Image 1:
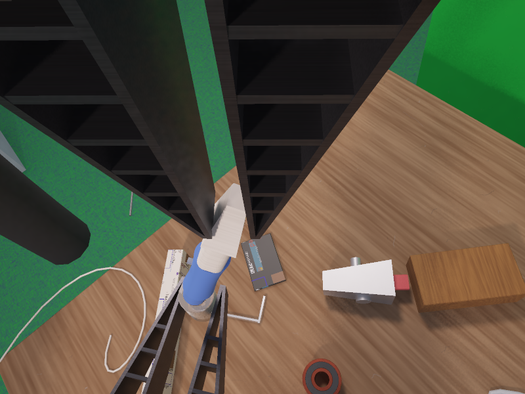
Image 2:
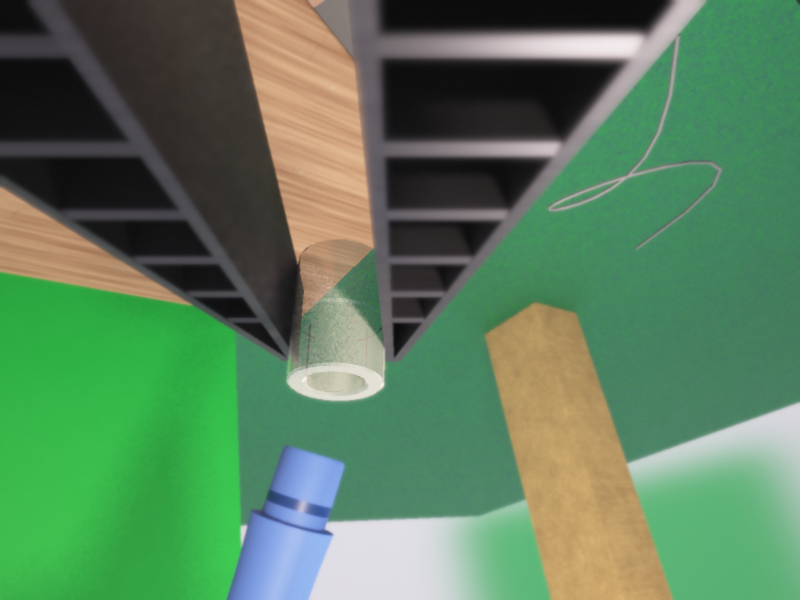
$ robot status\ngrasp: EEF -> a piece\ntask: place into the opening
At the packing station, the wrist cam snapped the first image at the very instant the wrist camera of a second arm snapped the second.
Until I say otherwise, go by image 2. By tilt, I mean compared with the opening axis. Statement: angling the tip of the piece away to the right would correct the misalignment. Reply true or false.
false

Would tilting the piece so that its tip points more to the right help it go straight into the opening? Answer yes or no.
no

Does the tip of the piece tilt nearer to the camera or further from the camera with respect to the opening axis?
nearer

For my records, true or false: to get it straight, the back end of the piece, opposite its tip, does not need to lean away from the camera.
True

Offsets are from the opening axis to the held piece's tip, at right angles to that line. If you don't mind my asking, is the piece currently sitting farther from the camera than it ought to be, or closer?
closer

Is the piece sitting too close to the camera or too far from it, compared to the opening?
Too close

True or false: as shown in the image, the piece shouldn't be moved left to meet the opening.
True
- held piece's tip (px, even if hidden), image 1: (194,294)
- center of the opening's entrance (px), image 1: (196,294)
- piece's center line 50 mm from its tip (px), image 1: (220,238)
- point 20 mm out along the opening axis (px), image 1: (187,282)
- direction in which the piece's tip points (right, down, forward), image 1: [-0.30, 0.54, 0.78]
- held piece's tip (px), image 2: (314,454)
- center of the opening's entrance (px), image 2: (335,384)
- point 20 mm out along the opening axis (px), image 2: (328,507)
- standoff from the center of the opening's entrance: 13 mm
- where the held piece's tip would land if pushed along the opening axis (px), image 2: (320,378)
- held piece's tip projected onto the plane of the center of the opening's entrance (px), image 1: (199,300)

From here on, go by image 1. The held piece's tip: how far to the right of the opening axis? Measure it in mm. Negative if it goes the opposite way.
2

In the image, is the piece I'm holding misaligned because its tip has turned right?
No

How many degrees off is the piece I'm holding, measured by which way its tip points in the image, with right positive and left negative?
-18.5°
